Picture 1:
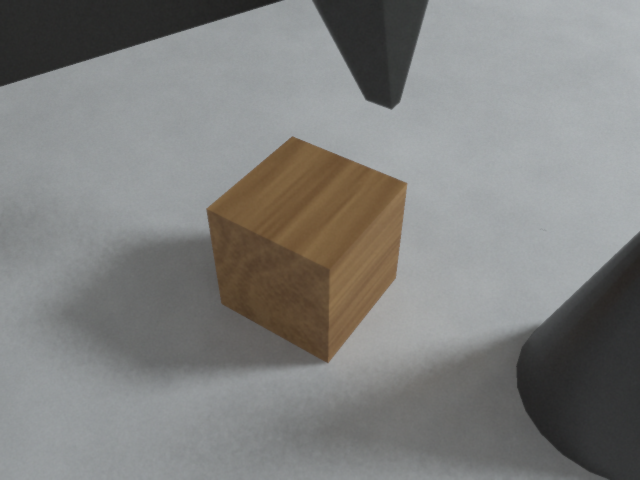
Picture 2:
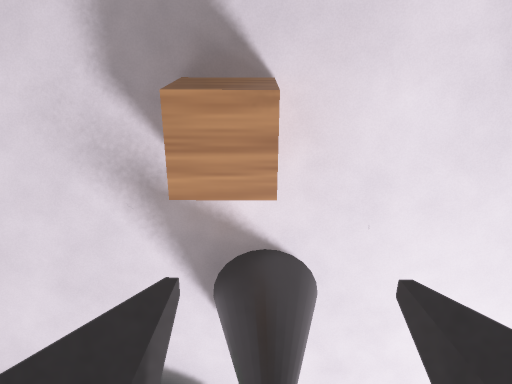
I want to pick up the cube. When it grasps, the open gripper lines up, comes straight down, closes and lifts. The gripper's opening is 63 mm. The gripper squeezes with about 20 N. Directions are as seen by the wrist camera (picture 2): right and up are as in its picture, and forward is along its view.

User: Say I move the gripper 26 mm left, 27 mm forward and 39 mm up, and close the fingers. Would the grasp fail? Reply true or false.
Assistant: true
